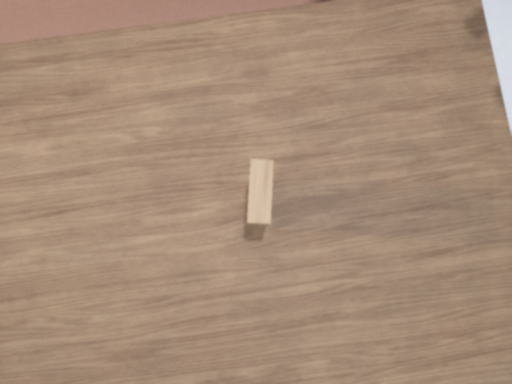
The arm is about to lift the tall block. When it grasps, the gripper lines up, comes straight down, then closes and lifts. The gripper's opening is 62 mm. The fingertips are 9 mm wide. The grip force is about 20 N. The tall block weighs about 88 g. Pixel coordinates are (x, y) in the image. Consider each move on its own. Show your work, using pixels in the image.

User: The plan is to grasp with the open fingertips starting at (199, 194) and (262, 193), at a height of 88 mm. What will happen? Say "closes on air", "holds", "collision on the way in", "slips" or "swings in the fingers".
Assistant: Way in: a finger hits the tall block at (263, 193).
Answer: collision on the way in

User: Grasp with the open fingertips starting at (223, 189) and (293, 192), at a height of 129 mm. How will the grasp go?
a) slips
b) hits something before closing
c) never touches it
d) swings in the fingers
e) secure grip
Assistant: Way in: clear.
Between the pads: nothing. They close 5 mm short of it.
Answer: c

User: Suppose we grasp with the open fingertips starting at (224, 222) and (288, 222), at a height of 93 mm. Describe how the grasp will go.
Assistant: Way in: clear.
The fingers overlap it by 31 mm from their tips.
Width at the pads: 20 mm
Once gripped, the pads press on it head-on.
Weight: about 88 g
Center of mass: (259, 197), 27 mm horizontally from the middle of where it's gripped
The pads can hold that.
Answer: It's held firmly, and lifts cleanly.
